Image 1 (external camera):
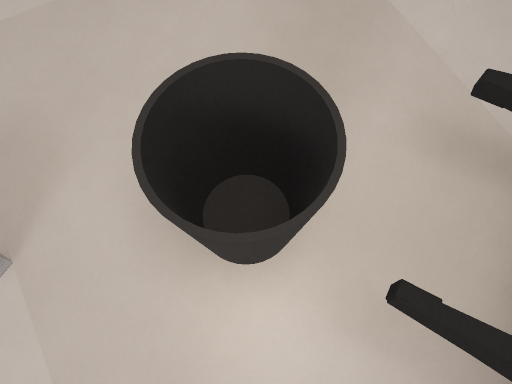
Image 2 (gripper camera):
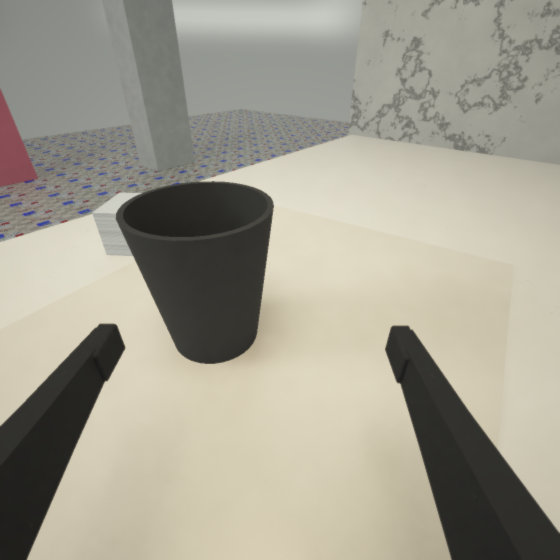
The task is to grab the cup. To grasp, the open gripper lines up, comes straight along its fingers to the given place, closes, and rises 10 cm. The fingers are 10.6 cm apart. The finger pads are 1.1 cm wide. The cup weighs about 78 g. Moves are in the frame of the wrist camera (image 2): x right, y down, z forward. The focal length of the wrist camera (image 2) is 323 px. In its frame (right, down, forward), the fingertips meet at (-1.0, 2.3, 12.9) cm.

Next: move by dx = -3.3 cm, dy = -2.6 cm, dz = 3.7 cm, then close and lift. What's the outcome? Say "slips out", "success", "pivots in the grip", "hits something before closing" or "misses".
slips out
